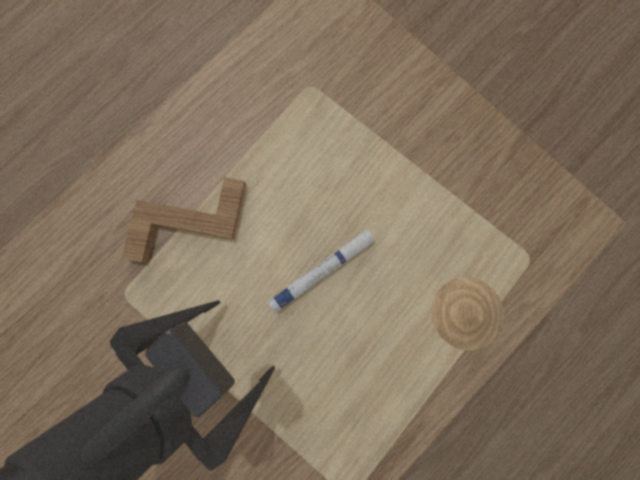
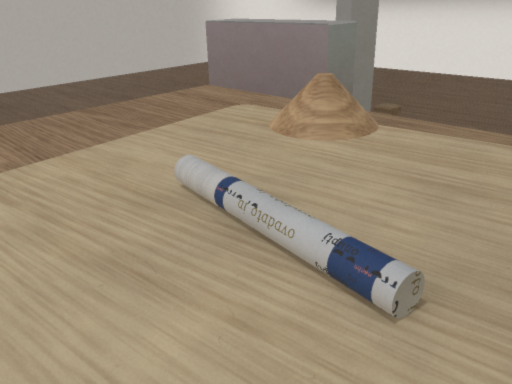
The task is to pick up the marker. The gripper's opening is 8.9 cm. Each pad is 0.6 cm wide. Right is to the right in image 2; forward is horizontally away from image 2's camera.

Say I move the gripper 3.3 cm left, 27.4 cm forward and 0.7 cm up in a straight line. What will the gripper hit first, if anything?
Nothing
